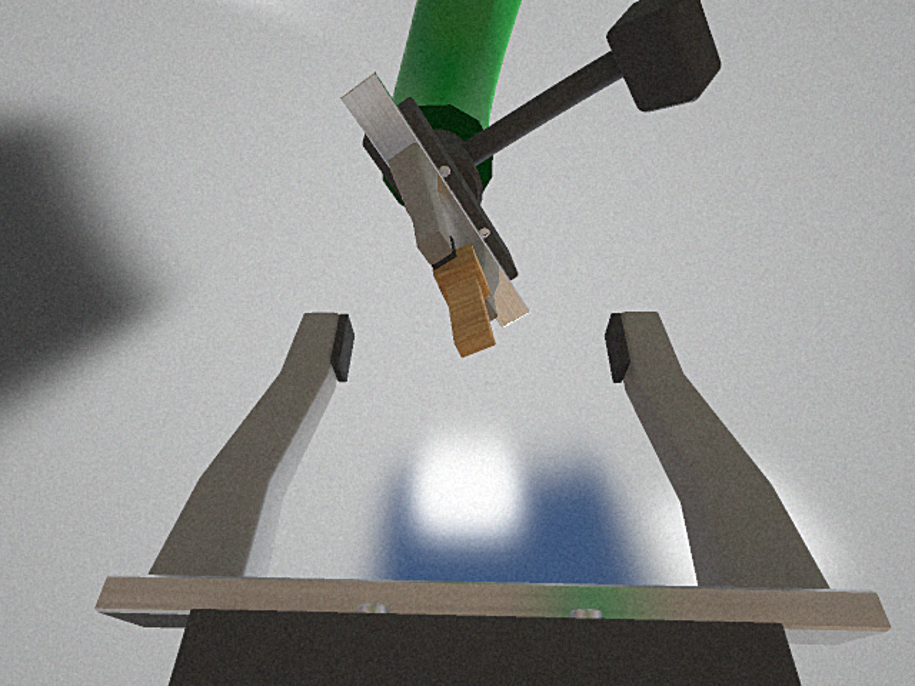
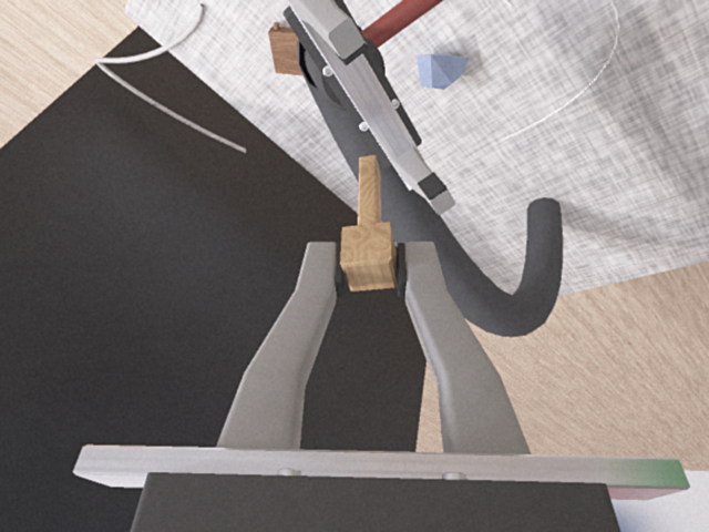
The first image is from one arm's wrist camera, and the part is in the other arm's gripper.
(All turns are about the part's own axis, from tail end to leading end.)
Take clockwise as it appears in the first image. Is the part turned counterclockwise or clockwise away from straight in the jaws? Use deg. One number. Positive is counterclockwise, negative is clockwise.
-9.8
